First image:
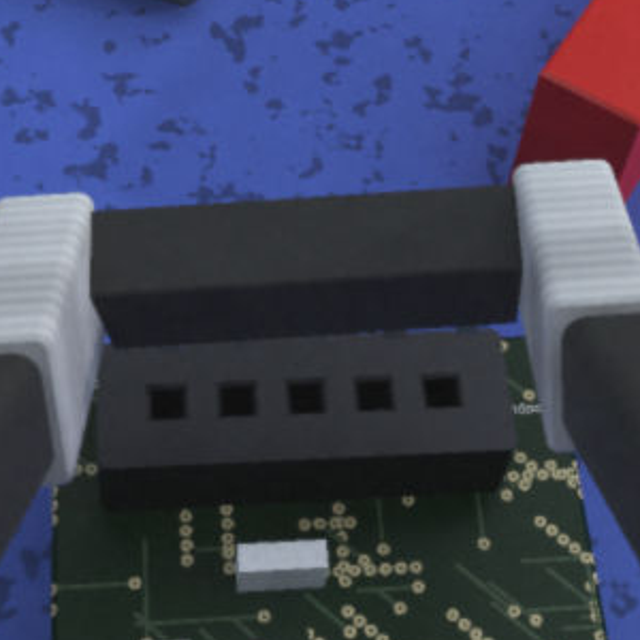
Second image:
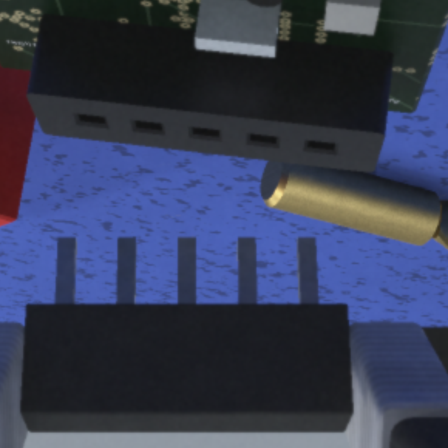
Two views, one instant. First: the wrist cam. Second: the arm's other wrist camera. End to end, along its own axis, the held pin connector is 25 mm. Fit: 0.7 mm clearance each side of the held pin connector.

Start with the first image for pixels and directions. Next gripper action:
Swing the held pin connector's tail end 6° right and 10° away from the camera, pivoting on its leading end. Turn it 2° counterclockwise, as seen from its tail end. Then guide it straight in.
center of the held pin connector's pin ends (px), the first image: (319, 333)
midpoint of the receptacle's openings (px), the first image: (306, 395)
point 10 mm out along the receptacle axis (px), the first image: (312, 353)
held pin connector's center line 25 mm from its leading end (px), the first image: (304, 239)
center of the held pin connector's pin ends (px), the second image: (186, 240)
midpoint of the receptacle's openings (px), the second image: (205, 134)
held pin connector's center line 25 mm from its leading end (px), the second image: (186, 422)
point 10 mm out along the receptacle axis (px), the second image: (195, 203)
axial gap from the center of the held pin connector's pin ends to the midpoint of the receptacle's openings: 15.5 mm
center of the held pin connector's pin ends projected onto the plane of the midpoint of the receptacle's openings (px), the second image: (202, 132)
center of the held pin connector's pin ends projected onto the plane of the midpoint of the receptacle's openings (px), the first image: (309, 399)
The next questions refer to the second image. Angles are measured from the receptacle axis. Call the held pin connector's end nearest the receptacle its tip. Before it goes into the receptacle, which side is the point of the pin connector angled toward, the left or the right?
It's angled toward the left.
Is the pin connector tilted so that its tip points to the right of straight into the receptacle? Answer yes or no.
no
